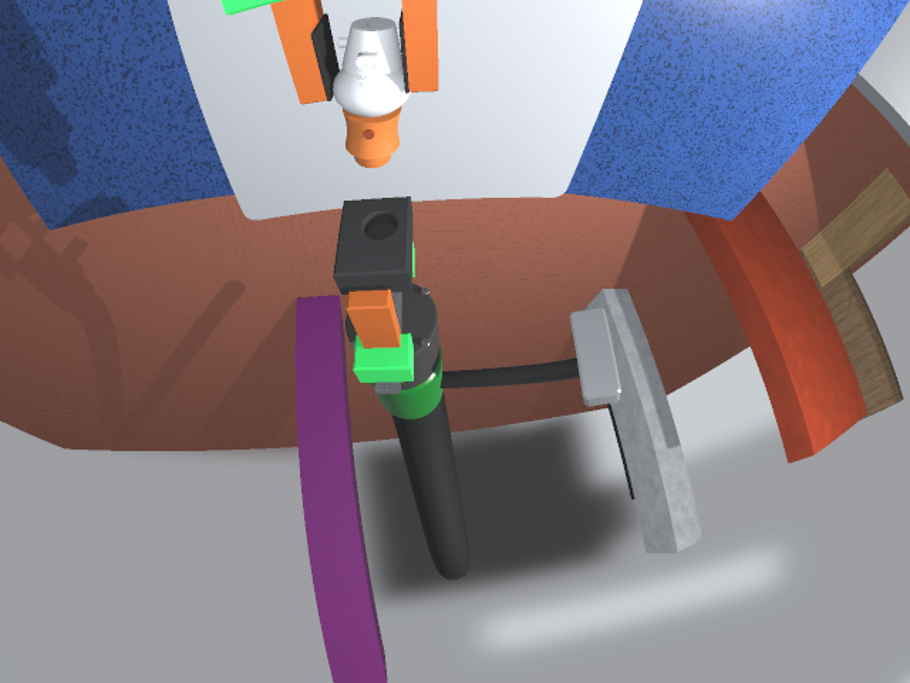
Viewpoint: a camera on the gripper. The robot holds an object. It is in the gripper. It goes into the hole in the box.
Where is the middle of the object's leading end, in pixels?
x=372, y=157

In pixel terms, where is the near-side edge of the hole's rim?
x=382, y=237

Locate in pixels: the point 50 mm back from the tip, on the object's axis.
x=372, y=39

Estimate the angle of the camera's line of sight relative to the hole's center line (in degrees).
40°

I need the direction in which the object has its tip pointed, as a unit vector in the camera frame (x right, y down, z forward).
[-0.14, 0.40, 0.90]

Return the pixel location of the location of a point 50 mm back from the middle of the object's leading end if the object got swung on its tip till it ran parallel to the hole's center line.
x=352, y=43

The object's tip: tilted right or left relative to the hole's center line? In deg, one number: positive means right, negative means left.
-7

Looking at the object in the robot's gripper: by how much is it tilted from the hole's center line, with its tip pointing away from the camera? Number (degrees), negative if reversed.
0

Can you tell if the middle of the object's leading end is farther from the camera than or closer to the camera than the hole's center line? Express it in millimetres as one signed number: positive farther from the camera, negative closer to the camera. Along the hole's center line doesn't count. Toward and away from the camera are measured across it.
11.7

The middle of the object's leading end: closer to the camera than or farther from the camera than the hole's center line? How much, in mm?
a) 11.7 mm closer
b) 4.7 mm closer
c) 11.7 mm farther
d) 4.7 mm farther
c

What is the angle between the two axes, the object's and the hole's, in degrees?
7°
